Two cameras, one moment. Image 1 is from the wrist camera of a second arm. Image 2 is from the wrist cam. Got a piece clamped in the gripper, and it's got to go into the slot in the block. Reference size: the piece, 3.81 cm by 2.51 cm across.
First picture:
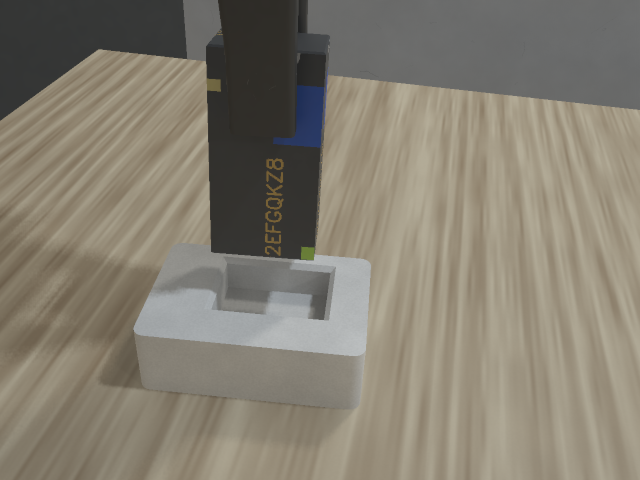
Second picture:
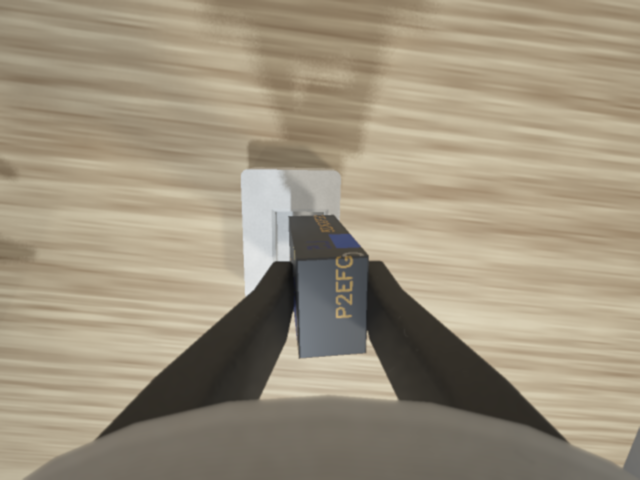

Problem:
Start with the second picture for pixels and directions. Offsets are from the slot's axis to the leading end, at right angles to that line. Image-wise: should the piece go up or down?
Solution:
Down
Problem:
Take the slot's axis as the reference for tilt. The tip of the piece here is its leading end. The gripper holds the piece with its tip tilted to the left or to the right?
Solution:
The tip is tilted to the left.
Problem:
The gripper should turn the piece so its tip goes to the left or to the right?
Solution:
So the tip goes to the right.
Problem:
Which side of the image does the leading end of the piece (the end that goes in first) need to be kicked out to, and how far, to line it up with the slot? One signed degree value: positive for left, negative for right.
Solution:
-5°
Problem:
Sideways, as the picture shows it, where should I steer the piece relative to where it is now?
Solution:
Further left
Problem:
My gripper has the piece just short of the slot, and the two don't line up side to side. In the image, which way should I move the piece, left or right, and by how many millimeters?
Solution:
Left, 7 mm
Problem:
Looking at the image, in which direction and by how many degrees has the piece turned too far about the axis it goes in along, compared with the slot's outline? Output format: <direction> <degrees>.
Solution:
counterclockwise 2
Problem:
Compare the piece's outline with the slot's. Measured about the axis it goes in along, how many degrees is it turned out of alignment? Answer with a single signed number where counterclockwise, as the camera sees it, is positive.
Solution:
+2 degrees
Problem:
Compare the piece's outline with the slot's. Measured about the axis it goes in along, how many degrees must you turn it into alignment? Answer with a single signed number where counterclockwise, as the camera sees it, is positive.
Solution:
-2 degrees
